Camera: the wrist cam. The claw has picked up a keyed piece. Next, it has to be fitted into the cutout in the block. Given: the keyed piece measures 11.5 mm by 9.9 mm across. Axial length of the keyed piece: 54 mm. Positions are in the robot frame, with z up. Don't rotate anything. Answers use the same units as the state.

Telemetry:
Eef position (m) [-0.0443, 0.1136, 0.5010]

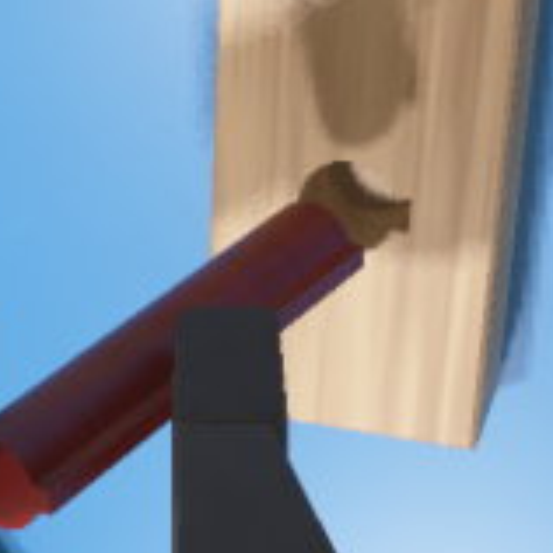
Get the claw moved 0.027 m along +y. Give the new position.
[-0.0443, 0.1406, 0.5010]
